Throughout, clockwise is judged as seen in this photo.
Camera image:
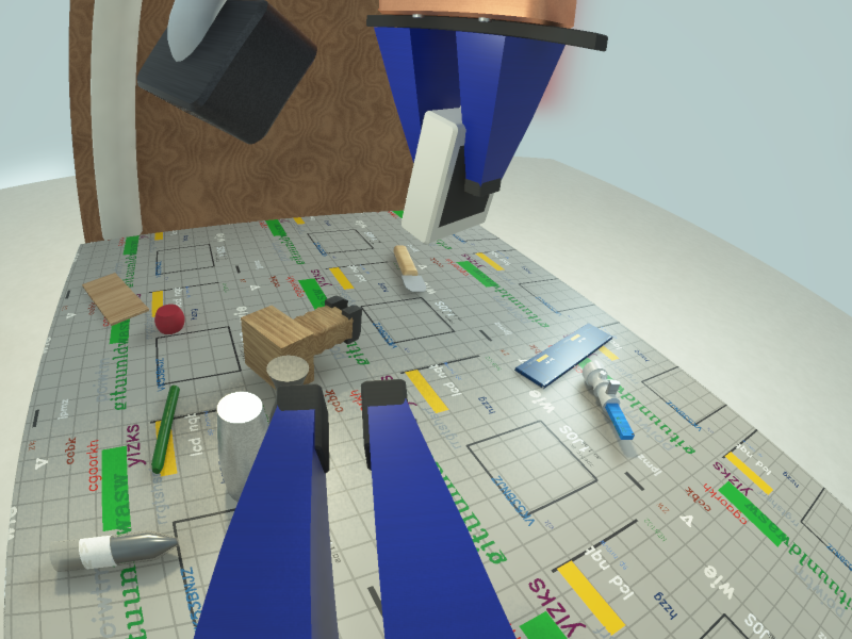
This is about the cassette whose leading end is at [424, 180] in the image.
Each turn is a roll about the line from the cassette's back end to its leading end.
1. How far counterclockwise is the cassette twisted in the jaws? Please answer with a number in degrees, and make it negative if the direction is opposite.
-12
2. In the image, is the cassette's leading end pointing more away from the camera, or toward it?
Toward
